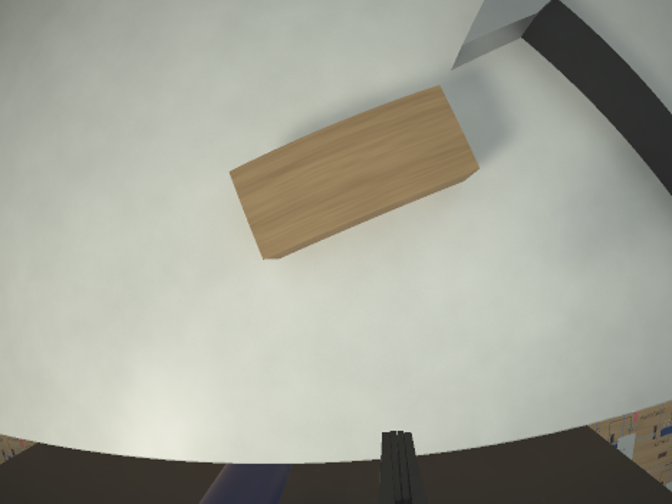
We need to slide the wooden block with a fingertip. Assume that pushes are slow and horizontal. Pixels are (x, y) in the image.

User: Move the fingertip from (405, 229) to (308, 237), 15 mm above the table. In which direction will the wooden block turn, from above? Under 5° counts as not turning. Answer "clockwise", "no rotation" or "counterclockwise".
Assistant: clockwise

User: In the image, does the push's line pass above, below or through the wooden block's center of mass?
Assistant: Below it

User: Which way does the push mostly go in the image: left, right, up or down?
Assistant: left
